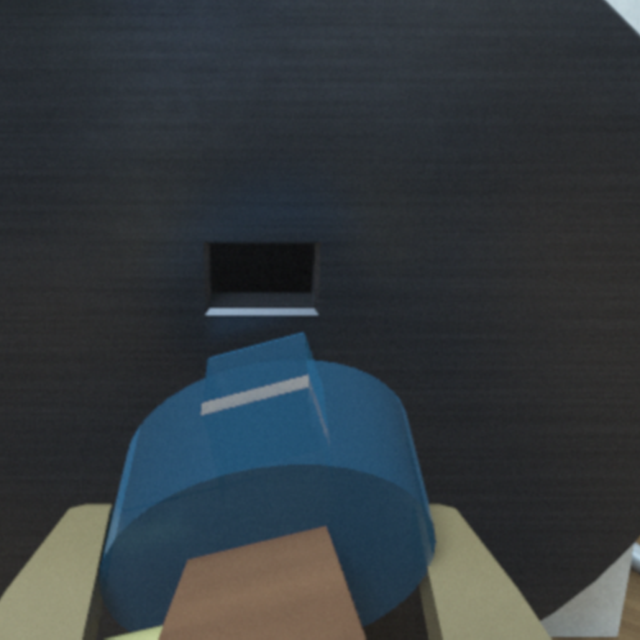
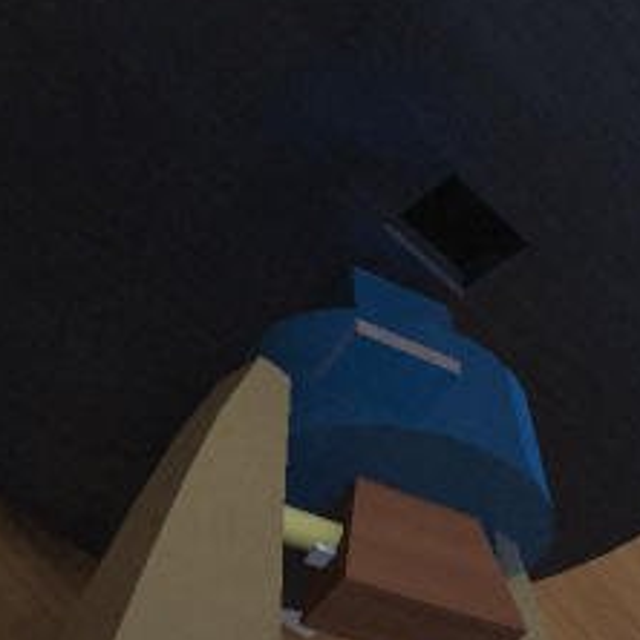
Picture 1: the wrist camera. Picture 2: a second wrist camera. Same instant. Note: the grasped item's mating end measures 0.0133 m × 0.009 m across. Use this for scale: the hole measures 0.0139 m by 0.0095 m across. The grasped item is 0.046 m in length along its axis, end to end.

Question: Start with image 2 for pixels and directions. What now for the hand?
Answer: Roll the grasped item 18° clockwise, as seen from its rear end. Shift the grasped item 10.4 mm right and 7.3 mm to the near side. Then guide it straight in.

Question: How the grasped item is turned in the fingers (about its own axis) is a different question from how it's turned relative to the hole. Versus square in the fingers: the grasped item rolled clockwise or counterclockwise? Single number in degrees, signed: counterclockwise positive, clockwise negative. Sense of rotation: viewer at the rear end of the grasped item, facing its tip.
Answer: 18

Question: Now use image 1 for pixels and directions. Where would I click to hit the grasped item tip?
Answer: (266, 371)

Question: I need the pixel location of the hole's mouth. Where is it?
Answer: (261, 278)

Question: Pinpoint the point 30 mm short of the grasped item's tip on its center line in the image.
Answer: (265, 546)

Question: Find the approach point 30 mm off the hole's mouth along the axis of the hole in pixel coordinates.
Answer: (261, 425)

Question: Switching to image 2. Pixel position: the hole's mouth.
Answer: (459, 238)

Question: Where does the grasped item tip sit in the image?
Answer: (381, 311)

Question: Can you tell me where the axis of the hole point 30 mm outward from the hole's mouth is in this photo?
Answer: (498, 416)

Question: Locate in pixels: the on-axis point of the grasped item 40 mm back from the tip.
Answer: (409, 575)

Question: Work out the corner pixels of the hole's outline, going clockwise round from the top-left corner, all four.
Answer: (389, 226), (453, 178), (526, 249), (464, 293)

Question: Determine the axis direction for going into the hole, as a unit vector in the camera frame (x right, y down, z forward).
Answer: [-0.07, -0.47, 0.88]

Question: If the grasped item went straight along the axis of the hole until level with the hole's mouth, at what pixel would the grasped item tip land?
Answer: (379, 300)

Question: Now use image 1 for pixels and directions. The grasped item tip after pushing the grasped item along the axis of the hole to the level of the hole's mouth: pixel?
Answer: (266, 362)
